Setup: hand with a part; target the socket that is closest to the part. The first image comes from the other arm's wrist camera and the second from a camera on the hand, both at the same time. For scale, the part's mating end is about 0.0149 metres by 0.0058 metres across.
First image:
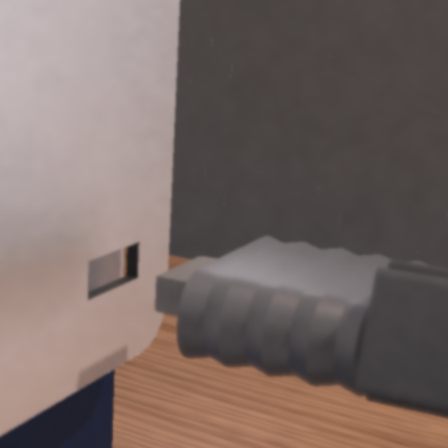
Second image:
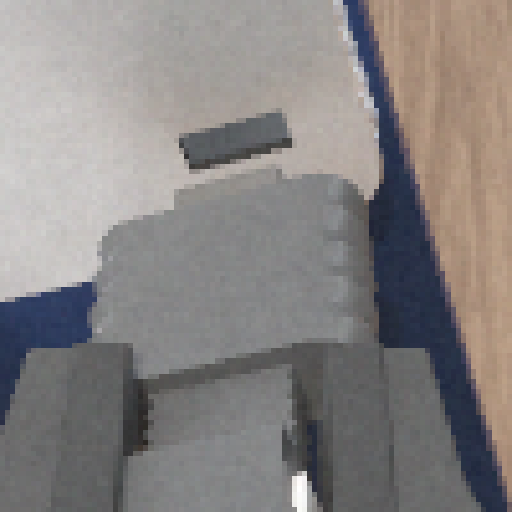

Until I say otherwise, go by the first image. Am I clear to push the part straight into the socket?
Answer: Yes. It's lined up and straight, so push it straight in.
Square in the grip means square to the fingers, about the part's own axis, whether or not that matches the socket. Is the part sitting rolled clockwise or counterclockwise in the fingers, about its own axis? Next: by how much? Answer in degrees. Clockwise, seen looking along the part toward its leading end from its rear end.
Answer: 18° counterclockwise
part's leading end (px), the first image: (177,282)
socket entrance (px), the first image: (114,270)
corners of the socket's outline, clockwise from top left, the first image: (88,261), (139,241), (138,278), (87,300)
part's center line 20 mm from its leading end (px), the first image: (291,304)
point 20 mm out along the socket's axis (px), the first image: (222,290)
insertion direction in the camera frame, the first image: [-0.93, -0.16, 0.33]
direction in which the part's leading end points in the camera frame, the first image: [-0.93, -0.16, 0.33]
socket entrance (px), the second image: (235,141)
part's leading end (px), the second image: (233,192)
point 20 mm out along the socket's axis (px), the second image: (233,229)
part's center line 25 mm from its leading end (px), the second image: (230,316)
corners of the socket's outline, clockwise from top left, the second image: (176,137), (281,109), (294,146), (191,173)
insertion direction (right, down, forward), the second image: [0.00, -0.70, 0.72]
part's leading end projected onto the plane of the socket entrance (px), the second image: (234,142)
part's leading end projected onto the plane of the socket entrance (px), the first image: (113,270)
